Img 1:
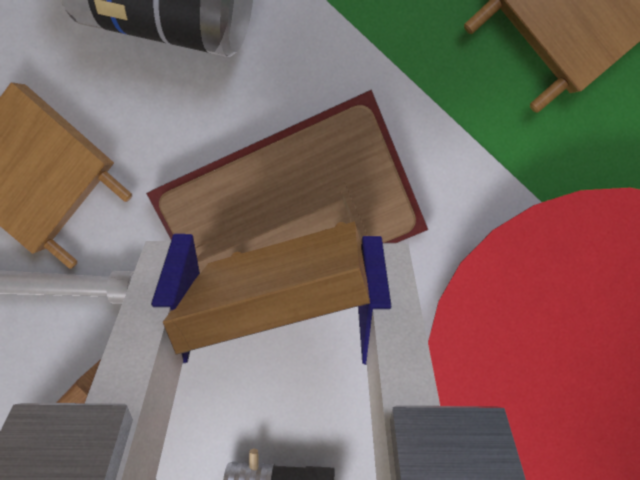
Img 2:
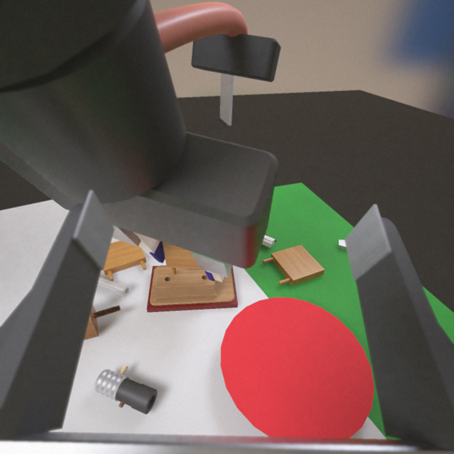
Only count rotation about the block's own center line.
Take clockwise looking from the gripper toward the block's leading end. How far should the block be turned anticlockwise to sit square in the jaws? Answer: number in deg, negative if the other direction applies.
-18

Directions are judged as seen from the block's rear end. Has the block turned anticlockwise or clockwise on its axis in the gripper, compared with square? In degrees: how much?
18° anticlockwise

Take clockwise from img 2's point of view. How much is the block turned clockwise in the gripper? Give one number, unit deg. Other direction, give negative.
-18

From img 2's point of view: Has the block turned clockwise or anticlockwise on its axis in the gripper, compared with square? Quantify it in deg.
18° anticlockwise

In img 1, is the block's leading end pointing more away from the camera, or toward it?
Away
